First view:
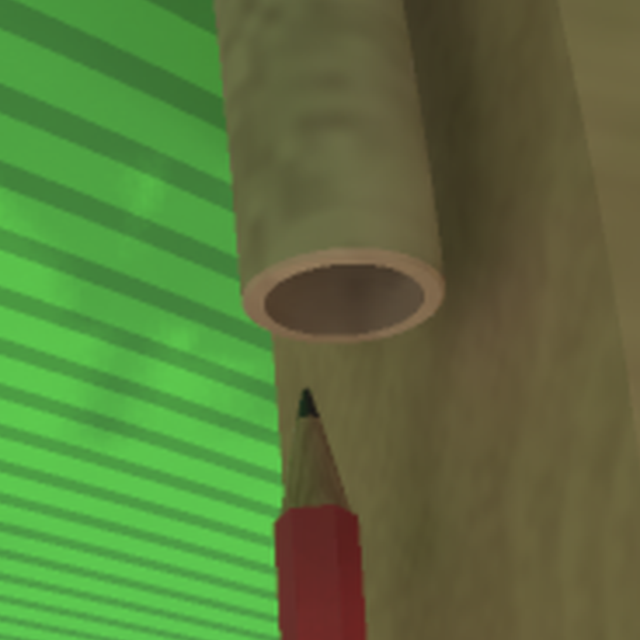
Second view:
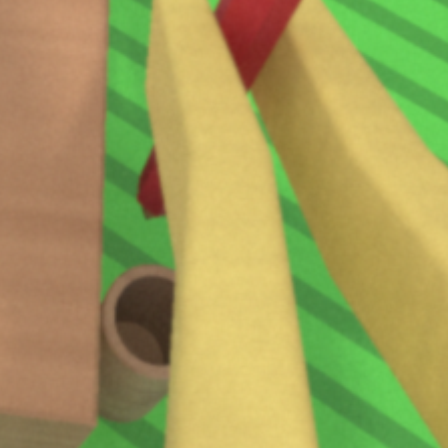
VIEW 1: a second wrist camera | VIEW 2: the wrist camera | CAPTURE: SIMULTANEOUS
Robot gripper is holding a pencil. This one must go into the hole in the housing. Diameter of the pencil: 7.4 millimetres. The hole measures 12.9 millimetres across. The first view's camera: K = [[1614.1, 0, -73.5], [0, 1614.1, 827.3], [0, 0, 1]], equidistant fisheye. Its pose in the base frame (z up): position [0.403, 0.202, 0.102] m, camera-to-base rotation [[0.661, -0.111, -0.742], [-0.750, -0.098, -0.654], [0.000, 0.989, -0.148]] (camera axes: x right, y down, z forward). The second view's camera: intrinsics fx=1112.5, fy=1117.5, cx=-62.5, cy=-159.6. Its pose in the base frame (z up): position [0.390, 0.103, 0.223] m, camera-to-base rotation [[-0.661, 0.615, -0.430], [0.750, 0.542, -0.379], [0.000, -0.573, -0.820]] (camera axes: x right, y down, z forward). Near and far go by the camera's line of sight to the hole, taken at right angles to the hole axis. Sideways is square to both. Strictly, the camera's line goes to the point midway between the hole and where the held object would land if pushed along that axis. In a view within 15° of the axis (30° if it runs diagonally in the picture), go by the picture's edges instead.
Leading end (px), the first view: (306, 390)
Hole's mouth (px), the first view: (344, 301)
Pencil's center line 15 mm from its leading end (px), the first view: (317, 552)
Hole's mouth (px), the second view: (156, 319)
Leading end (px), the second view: (146, 217)
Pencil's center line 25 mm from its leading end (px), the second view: (174, 164)
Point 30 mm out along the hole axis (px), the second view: (193, 268)
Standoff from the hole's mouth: 1.2 mm
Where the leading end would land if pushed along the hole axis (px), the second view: (145, 219)
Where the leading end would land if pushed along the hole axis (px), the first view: (304, 377)
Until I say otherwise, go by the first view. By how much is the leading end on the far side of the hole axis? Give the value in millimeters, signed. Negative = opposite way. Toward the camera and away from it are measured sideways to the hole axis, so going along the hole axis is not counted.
14.4
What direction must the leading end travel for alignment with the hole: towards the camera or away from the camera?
Towards
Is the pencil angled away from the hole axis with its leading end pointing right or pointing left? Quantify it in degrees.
0°
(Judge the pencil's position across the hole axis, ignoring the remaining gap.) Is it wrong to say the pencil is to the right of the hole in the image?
Yes
